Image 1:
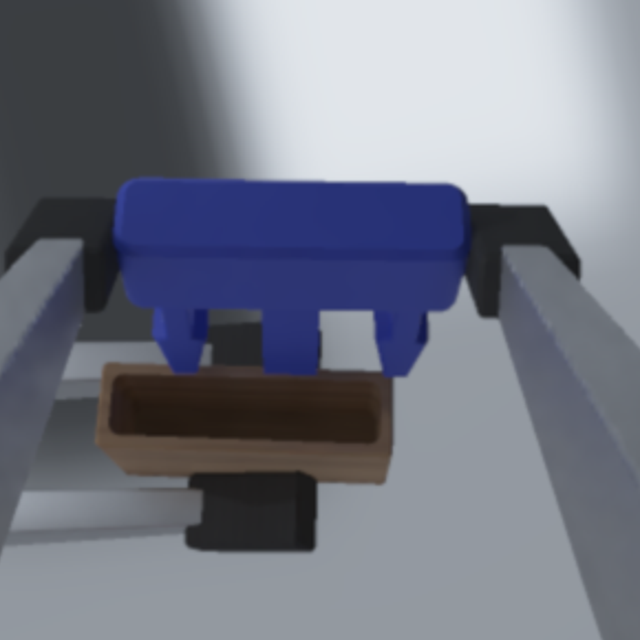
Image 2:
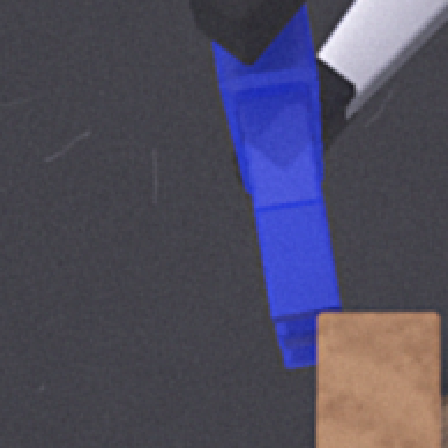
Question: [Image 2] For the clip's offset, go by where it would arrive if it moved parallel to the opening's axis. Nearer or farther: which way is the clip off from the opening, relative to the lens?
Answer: Farther
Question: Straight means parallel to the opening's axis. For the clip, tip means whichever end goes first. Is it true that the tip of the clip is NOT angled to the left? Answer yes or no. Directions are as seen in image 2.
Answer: yes
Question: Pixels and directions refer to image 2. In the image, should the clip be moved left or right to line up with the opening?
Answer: Right
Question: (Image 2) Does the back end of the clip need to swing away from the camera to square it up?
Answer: No
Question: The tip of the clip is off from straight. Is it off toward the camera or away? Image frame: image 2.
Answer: toward
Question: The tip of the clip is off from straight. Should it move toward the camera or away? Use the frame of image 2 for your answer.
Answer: away
